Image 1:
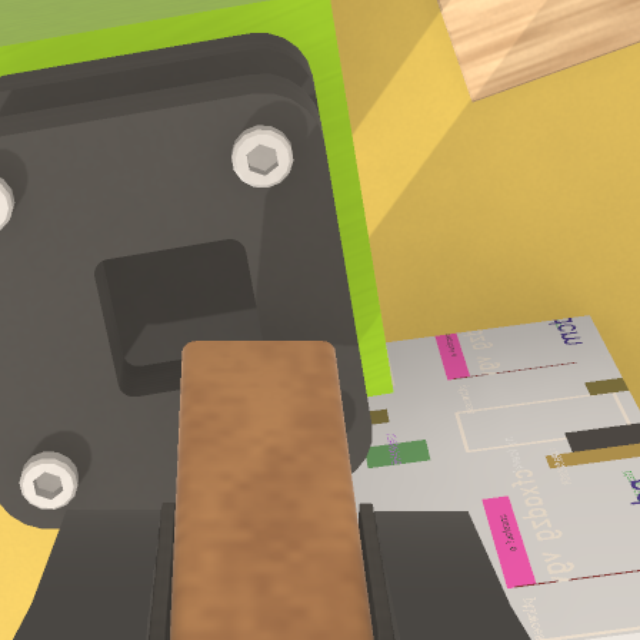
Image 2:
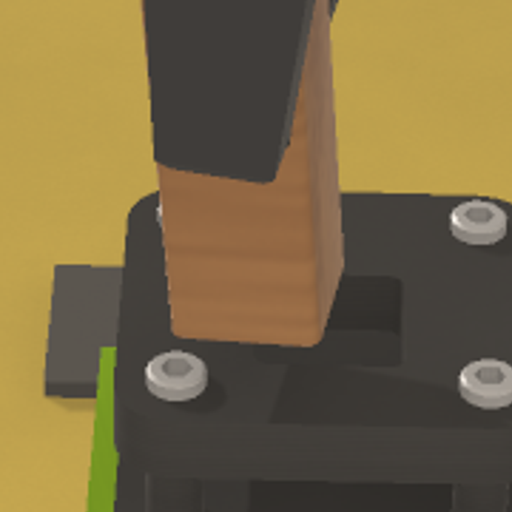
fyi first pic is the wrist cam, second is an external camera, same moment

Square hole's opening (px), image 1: (181, 319)
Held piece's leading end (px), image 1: (257, 404)
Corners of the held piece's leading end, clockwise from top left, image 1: (182, 338), (335, 338), (330, 468), (182, 468)
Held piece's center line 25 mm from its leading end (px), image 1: (265, 594)
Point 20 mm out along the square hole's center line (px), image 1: (172, 426)
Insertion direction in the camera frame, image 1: [-0.02, -0.30, 0.96]
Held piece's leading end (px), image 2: (259, 300)
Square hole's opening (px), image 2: (329, 319)
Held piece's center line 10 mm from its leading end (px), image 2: (252, 206)
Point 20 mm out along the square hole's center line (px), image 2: (338, 135)
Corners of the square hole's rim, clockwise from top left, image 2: (255, 272), (403, 276), (406, 367), (252, 363)
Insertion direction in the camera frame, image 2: [-0.08, 0.82, 0.57]
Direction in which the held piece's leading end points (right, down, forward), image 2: [0.01, 0.82, 0.57]
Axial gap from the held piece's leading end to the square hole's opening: 6.2 mm
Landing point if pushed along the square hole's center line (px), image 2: (257, 356)
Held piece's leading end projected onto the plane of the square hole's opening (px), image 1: (256, 372)
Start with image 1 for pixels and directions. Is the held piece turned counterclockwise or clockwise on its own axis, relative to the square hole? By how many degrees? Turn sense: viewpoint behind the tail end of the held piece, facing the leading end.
Clockwise, 10°
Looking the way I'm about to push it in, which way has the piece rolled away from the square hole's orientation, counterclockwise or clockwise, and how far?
Clockwise, 10°.
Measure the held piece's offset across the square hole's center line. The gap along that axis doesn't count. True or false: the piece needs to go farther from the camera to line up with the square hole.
False
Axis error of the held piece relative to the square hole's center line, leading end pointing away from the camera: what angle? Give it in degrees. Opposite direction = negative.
-5
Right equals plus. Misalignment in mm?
6.9 mm
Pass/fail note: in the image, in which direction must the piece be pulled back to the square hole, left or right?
Left
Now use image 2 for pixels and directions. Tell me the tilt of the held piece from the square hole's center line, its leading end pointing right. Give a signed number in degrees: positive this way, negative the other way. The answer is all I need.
5
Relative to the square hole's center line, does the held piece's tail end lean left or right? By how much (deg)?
Left, 5°
